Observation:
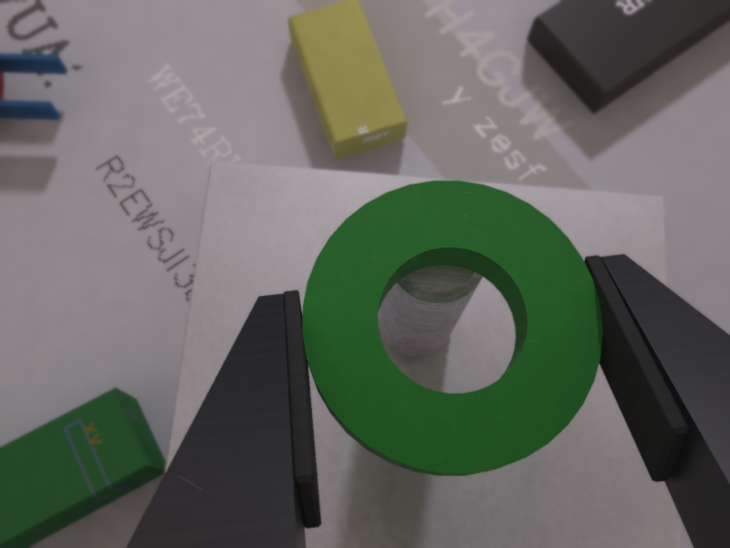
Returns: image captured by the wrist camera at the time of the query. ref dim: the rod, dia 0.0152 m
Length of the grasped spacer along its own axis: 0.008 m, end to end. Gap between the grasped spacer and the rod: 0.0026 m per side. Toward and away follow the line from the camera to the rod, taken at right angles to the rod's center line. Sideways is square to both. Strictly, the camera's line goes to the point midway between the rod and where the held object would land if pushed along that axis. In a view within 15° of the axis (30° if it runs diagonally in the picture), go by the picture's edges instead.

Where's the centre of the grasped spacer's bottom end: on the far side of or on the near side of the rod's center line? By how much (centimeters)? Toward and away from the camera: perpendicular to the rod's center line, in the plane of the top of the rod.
1.1 cm to the near side
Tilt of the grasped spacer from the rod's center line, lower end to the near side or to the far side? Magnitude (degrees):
0°
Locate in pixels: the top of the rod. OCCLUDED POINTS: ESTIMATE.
(438, 252)
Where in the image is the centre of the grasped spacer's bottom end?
(445, 331)
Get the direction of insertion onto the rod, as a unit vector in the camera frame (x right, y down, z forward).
[-0.02, 0.30, 0.95]
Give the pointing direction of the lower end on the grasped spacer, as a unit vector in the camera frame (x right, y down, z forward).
[-0.02, 0.30, 0.95]
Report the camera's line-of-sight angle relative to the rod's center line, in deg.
20
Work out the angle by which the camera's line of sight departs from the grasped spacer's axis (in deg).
15
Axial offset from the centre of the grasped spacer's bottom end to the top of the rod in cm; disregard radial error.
0.0 cm
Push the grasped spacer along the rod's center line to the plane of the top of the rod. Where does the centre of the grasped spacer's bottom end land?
(445, 331)
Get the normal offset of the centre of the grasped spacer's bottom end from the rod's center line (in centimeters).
1.2
